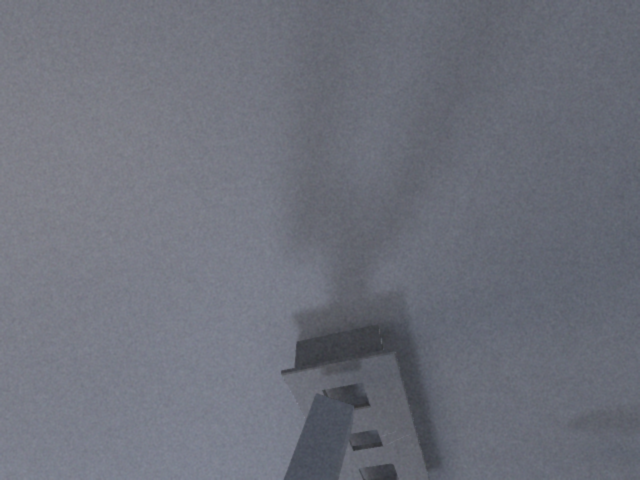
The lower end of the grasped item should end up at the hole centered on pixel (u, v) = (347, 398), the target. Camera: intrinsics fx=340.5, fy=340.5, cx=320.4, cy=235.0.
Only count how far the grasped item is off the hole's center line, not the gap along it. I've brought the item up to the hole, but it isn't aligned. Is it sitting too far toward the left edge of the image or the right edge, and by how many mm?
The left edge, 4.0 mm
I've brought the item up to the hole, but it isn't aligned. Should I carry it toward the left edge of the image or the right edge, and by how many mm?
The right edge, 4.0 mm
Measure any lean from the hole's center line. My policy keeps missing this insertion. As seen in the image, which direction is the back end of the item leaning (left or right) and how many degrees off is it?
Left, 19 degrees
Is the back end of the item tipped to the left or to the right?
left
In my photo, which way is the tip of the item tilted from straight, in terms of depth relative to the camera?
Toward the camera
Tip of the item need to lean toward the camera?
No
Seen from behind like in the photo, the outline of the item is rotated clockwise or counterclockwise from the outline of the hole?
clockwise
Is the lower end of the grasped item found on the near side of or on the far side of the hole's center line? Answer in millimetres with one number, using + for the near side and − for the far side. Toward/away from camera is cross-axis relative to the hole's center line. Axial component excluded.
10.2
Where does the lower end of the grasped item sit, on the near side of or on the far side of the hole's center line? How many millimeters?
near side, 10.2 mm
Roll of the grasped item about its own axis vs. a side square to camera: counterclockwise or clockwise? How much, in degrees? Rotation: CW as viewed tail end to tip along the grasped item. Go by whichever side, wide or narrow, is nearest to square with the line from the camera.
counterclockwise, 8 degrees
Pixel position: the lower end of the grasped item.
(334, 409)
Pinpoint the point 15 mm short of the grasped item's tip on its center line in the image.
(317, 465)
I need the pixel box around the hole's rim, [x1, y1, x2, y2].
[323, 383, 370, 413]
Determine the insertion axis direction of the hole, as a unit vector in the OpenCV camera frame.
[0.00, -0.51, 0.86]
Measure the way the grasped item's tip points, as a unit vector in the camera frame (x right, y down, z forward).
[0.33, -0.54, 0.77]
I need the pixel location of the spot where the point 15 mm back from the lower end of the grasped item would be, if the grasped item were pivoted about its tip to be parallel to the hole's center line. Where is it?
(336, 466)
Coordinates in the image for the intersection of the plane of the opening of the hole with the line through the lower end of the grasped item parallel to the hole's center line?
(333, 379)
